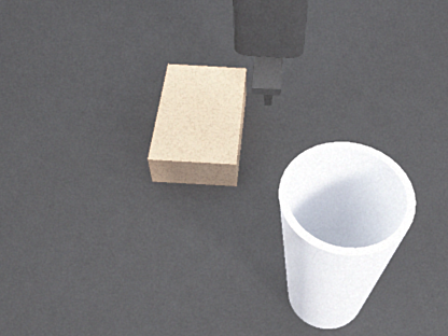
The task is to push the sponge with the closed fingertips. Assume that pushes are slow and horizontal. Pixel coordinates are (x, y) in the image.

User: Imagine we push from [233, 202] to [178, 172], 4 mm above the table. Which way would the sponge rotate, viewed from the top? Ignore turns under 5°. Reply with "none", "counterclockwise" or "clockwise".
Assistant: clockwise
